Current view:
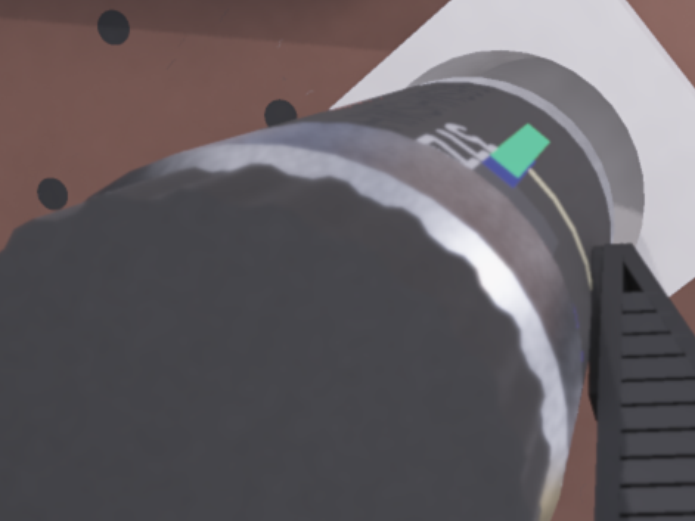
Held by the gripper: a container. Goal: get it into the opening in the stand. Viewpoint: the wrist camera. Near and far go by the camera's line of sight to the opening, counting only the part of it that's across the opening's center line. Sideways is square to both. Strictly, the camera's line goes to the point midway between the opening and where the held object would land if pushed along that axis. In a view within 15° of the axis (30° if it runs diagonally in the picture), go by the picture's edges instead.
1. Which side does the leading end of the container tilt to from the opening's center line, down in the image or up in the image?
up

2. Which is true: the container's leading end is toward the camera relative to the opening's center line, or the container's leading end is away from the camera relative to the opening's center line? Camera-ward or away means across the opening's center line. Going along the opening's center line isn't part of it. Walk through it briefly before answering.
Leading end at (476, 217), opening at (502, 196)
Gap along the axis ≈ 20.7 mm
Pushed straight in, it lands at (501, 204)
Its miss has a component of 4.7 px away from the camera
Scale that way ≈ 4.33 px/mm
Offset = 4.7 / 4.33 = 1.1 mm
Final answer: away

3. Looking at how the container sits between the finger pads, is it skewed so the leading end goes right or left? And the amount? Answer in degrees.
left, 1°

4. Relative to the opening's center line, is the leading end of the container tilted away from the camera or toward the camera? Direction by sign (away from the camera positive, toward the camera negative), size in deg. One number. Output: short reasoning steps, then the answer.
Leading end at (476, 217)
50 mm back along its center line: (405, 294)
If it were straight, that would be at (381, 267)
The difference has a component of 7.2 px toward the camera
At about 6.51 px/mm, that's 7.2 / 6.51 = 1.1 mm
Its rear end leans asin(1.1 / 50) = 1° that way, so its leading end points away from the camera
Final answer: 1
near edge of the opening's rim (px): (629, 132)
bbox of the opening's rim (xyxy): [364, 50, 644, 334]
